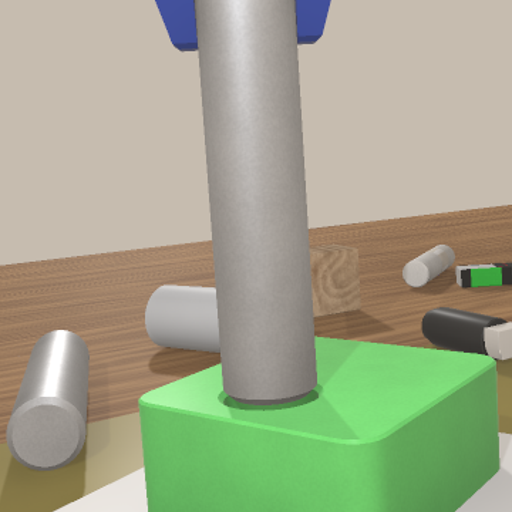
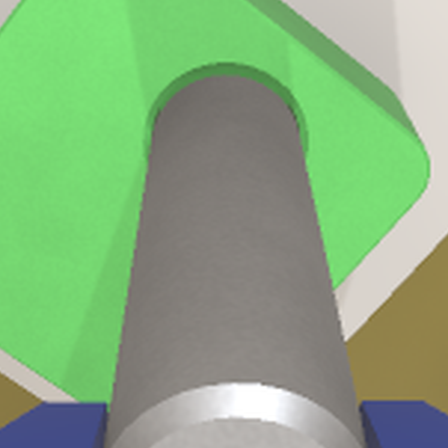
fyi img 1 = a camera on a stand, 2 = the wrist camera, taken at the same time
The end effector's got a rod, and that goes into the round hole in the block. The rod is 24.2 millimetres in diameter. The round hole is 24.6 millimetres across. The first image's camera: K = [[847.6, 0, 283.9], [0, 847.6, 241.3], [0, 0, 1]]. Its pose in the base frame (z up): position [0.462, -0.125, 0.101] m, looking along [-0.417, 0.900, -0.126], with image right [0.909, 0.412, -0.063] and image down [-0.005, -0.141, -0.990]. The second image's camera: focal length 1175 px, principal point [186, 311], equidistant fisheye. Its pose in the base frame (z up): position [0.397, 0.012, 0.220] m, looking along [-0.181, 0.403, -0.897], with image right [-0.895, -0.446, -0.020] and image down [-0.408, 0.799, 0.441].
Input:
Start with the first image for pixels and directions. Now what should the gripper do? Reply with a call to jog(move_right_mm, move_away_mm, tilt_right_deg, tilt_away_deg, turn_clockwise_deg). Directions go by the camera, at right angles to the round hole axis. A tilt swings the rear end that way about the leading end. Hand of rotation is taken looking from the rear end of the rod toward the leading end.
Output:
jog(0.0, 0.0, 0, 0, 0)
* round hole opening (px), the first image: [270, 393]
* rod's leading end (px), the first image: [270, 392]
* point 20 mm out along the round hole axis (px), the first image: [265, 316]
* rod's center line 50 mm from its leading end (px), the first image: [257, 198]
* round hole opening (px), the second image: [225, 142]
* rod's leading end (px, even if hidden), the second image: [225, 142]
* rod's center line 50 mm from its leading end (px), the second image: [229, 266]
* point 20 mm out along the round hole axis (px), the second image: [227, 184]
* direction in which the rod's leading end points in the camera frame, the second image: [0.02, -0.44, 0.90]
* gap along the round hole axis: 0.0002 m
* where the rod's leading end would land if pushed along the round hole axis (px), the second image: [225, 142]
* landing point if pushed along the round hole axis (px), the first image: [270, 393]
